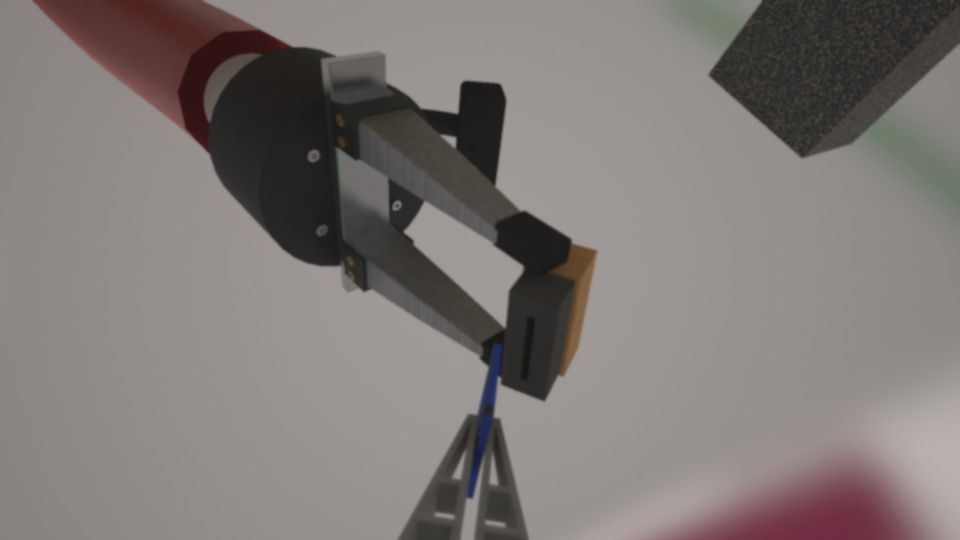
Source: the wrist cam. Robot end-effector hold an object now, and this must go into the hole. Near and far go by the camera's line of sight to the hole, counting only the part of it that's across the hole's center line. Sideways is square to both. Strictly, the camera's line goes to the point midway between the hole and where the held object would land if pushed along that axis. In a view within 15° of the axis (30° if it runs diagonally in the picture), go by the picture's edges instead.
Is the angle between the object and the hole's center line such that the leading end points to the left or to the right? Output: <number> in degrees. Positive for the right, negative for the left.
-14
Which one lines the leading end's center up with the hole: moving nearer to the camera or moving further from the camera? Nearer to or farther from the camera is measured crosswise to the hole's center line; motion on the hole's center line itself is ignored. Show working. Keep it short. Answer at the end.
Leading end at (489, 380), hole at (527, 349)
Gap along the axis ≈ 11.8 mm
Pushed straight in, it lands at (506, 354)
Its miss has a component of 15.8 px further from the camera
Scale that way ≈ 2.39 px/mm
Offset = 15.8 / 2.39 = 6.6 mm
Answer: Nearer
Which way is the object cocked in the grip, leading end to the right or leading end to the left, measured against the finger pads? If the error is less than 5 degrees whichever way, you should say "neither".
neither
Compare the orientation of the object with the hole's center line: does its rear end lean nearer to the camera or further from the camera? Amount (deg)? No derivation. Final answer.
Nearer, 20 degrees
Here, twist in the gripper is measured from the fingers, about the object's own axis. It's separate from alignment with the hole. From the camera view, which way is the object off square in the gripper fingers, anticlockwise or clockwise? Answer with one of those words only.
clockwise
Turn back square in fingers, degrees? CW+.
-5°
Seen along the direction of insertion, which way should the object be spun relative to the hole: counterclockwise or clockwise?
It should be spun counterclockwise.
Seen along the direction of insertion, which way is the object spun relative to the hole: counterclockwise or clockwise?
It's spun clockwise.
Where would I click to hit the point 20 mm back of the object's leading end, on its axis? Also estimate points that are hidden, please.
(483, 424)
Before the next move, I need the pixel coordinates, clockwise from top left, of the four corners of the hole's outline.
(527, 315), (535, 318), (527, 381), (519, 378)
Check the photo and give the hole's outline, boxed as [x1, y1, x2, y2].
[519, 315, 535, 381]
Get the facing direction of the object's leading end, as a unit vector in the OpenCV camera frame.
[0.09, -0.35, 0.93]
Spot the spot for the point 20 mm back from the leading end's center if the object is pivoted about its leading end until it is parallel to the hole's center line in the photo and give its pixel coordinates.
(455, 432)
